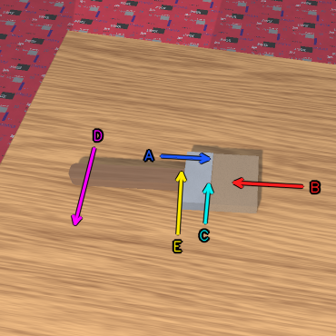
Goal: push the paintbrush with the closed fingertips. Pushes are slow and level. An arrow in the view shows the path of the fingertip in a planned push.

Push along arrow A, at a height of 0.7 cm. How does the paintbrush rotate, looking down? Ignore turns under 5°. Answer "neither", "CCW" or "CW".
CW

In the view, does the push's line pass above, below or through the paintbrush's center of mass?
Above it

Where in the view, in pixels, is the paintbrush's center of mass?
(187, 180)

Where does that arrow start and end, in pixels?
From (161, 156) to (208, 158)
